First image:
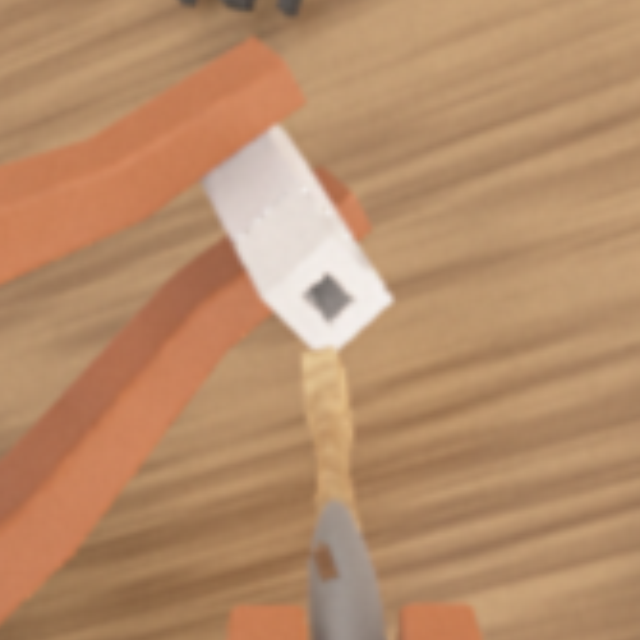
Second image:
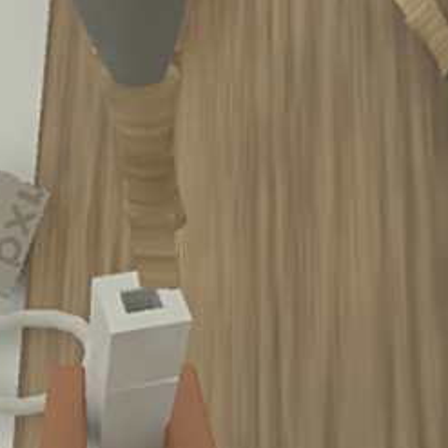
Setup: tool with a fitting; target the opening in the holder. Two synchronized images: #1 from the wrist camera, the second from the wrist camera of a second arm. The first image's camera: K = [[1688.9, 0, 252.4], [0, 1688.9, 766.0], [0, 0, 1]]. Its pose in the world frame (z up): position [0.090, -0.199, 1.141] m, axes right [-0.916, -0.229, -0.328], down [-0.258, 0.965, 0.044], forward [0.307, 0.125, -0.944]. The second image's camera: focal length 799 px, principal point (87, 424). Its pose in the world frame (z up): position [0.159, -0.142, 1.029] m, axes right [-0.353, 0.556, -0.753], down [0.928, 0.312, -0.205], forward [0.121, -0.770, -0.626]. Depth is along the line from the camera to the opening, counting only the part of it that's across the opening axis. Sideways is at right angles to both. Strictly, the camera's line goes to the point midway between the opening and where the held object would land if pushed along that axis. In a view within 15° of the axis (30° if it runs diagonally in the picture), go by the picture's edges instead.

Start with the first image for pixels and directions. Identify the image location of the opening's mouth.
(328, 299)
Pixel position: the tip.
(323, 365)
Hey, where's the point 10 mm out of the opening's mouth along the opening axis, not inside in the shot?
(354, 343)
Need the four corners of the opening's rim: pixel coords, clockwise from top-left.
(301, 297), (327, 272), (355, 301), (329, 325)
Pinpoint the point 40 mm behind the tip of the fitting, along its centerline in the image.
(341, 561)
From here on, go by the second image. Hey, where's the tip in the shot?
(161, 279)
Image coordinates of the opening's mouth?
(141, 298)
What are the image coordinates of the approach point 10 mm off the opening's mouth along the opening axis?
(148, 245)
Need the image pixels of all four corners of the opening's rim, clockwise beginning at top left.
(119, 291), (155, 285), (163, 306), (127, 312)
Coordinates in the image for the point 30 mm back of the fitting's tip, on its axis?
(141, 101)
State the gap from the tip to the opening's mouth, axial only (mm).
8.2 mm
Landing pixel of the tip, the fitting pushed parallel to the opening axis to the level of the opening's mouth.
(154, 321)
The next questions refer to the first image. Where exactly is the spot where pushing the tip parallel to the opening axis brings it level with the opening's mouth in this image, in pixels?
(303, 328)
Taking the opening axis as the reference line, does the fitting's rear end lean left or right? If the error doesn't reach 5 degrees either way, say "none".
left
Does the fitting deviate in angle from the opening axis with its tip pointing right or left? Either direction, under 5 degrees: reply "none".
right
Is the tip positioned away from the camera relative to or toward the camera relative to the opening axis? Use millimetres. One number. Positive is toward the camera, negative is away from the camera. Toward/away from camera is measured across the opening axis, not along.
-1.5
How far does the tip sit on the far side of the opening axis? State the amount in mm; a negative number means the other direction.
1.5
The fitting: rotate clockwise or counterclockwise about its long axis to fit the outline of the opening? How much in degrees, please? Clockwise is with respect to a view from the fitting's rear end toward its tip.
counterclockwise, 23 degrees
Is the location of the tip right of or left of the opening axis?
left
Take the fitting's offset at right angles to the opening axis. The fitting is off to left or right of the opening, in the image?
Left
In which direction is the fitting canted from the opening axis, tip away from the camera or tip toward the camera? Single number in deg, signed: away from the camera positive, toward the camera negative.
11
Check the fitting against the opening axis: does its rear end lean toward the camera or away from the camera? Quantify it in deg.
toward, 11 degrees
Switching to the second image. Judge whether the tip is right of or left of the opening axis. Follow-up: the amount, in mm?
right, 2.2 mm
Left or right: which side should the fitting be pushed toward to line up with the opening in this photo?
left
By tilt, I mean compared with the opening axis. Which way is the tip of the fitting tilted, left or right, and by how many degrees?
Right, 9 degrees
